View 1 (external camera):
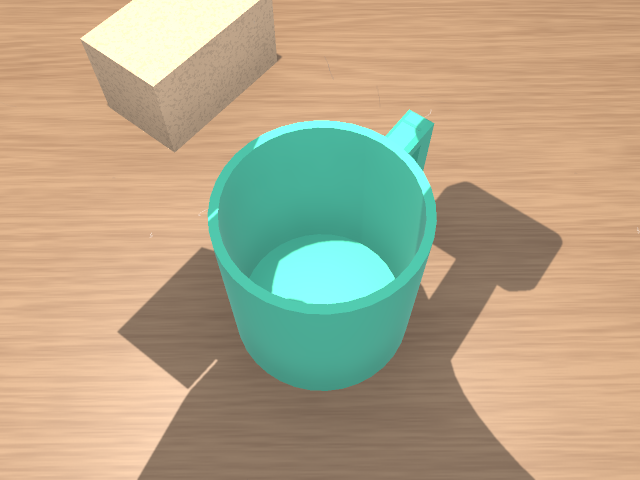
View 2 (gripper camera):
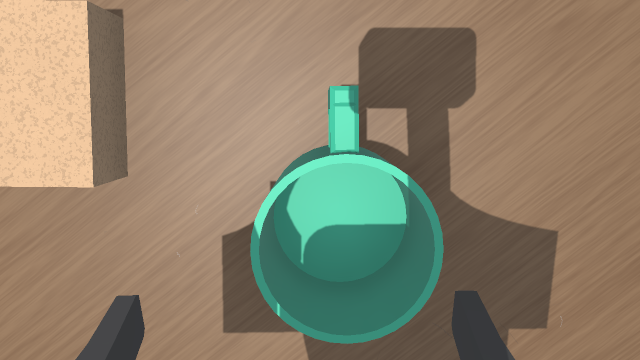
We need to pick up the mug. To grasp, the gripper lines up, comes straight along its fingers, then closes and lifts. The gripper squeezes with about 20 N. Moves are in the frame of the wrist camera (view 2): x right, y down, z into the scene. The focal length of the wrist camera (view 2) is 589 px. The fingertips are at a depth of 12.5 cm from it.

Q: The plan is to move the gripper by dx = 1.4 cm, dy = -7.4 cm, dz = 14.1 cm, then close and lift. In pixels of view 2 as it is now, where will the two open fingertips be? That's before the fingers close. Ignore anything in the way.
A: (267, 78) and (413, 76)

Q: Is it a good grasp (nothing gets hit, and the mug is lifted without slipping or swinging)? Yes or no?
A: Yes

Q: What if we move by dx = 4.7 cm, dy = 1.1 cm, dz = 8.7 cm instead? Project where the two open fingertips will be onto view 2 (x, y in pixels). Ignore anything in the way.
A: (346, 287) and (530, 284)
